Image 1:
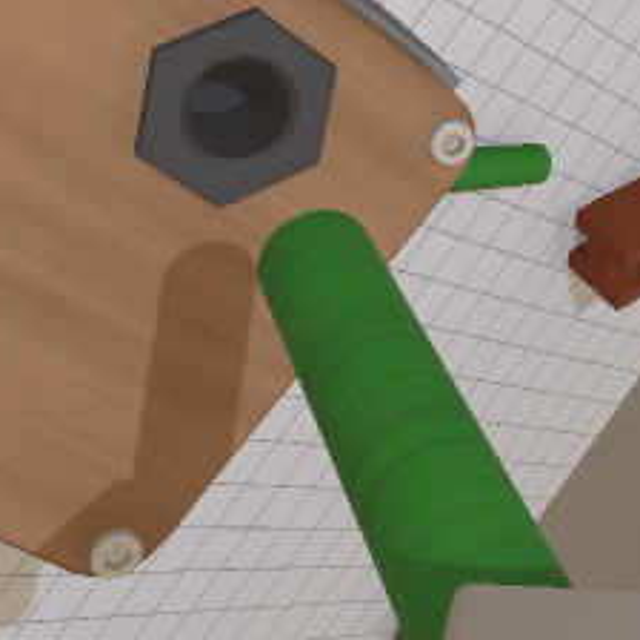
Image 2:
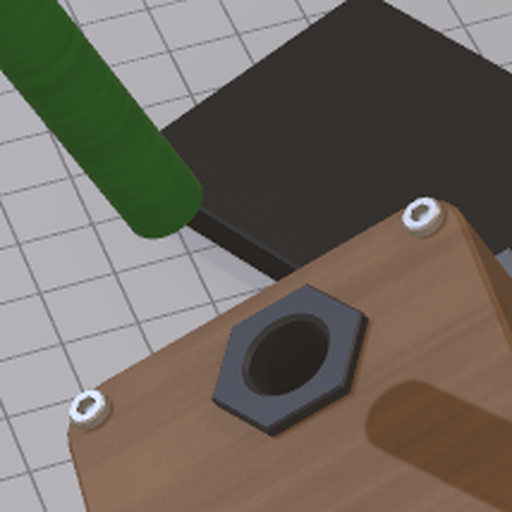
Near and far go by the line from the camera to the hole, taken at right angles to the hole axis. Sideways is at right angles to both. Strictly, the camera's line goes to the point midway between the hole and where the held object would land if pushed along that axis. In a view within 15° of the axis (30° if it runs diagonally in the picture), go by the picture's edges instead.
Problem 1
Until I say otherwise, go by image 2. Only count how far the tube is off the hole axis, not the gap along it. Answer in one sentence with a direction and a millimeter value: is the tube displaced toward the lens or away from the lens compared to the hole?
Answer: It is displaced 1.7 mm toward the lens.
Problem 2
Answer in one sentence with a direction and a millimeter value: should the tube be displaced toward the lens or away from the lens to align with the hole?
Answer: It should be displaced 1.7 mm away from the lens.
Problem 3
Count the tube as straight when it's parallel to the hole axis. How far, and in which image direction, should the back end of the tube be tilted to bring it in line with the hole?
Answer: 1.6° to the left
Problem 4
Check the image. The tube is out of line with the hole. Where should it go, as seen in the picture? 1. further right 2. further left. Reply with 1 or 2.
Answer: 2
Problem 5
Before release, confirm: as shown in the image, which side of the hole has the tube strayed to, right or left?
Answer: Right
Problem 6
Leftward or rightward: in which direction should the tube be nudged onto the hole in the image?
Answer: Leftward
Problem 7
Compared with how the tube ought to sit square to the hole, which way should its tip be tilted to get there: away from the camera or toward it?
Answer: Toward it
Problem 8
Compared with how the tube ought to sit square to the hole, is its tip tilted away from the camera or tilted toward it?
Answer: Away from the camera
